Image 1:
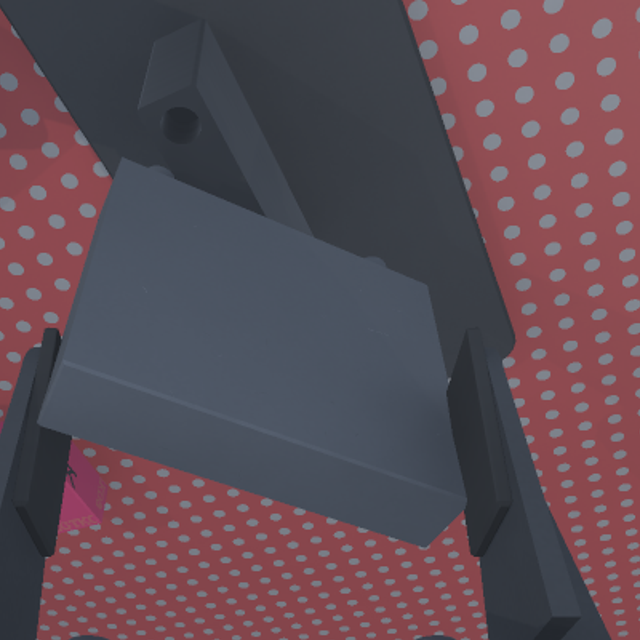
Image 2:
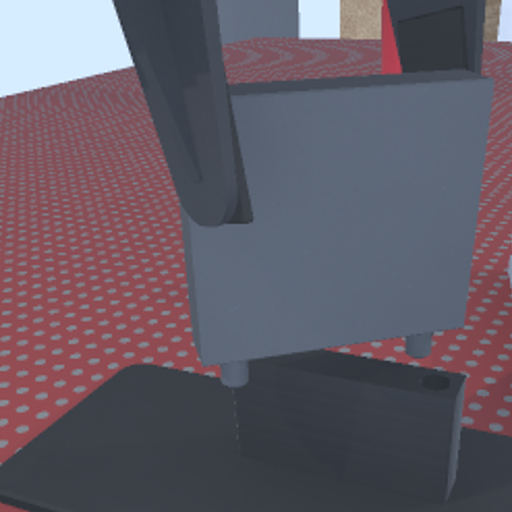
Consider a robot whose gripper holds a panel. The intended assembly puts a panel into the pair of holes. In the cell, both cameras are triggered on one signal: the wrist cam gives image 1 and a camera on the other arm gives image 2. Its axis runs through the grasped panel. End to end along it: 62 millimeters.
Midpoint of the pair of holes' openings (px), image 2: (344, 365)
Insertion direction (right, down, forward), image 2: [0.04, 0.84, 0.53]
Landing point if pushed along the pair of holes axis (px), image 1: (268, 218)

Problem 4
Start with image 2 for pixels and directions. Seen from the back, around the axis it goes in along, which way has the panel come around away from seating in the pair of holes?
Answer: Counterclockwise

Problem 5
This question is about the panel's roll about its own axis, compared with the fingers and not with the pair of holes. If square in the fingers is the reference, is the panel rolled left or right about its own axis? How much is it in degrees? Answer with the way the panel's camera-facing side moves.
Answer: 25 degrees left
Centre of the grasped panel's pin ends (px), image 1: (268, 225)
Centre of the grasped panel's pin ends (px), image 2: (329, 367)
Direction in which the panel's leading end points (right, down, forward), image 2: [0.01, 0.84, 0.54]
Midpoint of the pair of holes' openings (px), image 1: (236, 223)
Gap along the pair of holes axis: 2.6 mm
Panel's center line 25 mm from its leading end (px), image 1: (266, 304)
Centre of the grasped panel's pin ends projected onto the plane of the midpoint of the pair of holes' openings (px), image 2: (329, 376)

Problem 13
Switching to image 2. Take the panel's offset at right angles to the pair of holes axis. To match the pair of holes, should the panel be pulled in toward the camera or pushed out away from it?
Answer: Pushed out

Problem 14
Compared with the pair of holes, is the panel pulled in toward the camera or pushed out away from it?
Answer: Pulled in

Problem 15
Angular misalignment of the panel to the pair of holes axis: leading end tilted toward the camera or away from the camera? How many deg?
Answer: 0 degrees
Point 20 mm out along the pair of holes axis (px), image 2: (344, 288)
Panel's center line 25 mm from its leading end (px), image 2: (330, 266)

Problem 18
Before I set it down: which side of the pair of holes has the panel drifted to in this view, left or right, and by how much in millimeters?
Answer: Left, 3.6 millimeters

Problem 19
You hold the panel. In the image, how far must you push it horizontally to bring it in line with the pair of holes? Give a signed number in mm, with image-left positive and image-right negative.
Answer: -3.6 mm
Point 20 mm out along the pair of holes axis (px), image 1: (233, 286)

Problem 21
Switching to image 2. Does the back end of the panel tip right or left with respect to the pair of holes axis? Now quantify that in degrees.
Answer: 1 degree right

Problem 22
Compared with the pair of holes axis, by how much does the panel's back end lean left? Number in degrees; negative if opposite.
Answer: -1

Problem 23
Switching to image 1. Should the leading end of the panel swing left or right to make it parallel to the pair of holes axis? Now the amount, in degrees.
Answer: 1 degree left
